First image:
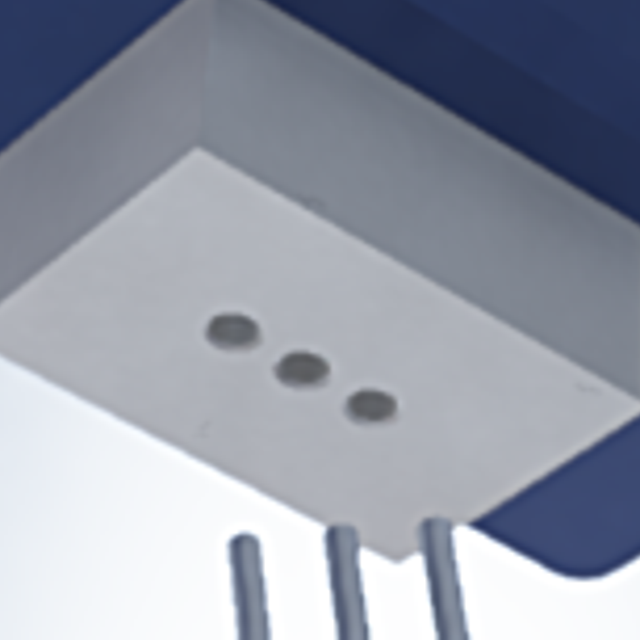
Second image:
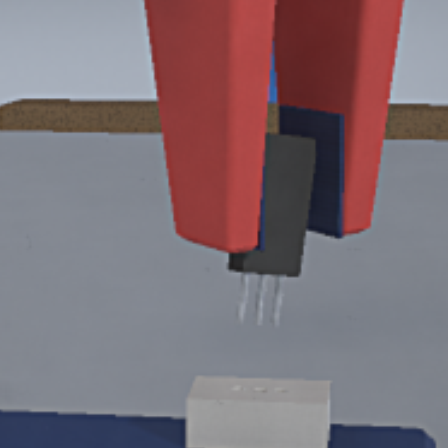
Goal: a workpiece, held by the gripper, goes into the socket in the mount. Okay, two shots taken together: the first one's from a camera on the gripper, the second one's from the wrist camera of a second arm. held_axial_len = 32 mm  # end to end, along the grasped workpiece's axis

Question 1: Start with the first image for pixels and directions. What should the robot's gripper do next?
Tilt the workpiece's rear end 10° to the left and 4° further from the camera, pivoting on its tip. Roll it 38° clockwise, as seen from its rear end. Shift the workpiece 1.8 mm to the left and 4.1 mm further from the camera. Then guide it straight in.
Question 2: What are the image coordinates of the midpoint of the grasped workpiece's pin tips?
(339, 535)
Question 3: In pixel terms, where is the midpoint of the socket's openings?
(303, 371)
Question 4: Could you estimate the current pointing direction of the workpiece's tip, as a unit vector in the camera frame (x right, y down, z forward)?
[-0.09, -0.60, 0.79]
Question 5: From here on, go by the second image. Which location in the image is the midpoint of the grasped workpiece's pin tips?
(256, 325)
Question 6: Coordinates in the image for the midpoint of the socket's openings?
(259, 389)
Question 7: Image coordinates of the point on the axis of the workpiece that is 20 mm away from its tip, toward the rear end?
(272, 207)
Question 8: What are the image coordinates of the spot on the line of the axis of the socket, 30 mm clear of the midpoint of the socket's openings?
(263, 213)
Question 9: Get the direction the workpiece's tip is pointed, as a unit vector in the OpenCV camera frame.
[-0.10, 0.99, 0.12]
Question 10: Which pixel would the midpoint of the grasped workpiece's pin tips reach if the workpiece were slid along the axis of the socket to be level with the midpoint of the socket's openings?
(255, 383)
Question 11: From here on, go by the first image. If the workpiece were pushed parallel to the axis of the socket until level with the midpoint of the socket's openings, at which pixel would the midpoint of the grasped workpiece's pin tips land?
(354, 310)
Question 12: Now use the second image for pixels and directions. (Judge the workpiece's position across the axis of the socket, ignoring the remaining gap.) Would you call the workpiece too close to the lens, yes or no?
No
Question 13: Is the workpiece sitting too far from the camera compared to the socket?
Yes
